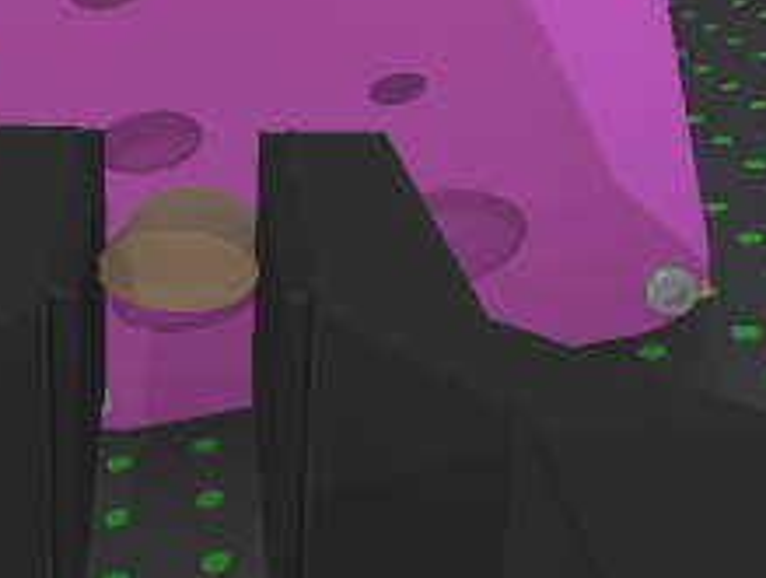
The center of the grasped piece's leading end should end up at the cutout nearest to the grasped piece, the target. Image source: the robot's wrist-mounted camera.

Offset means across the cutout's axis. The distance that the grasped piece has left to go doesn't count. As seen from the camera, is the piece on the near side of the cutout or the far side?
near

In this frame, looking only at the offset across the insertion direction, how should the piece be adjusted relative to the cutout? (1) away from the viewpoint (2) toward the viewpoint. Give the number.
1

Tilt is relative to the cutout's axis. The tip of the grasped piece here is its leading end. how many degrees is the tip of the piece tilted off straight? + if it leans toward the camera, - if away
-16°

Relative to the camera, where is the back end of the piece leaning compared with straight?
Toward the camera

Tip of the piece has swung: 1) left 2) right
2

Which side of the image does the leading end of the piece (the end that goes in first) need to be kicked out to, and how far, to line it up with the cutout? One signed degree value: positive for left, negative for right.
3°

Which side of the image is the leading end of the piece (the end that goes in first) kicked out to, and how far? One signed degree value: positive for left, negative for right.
-3°

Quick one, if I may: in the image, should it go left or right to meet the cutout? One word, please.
left

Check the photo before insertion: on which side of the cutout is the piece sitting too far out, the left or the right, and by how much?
The right, 5.6 mm

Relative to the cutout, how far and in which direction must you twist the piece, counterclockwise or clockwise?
Twist it 14° counterclockwise.

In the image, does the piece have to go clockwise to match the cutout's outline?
No.
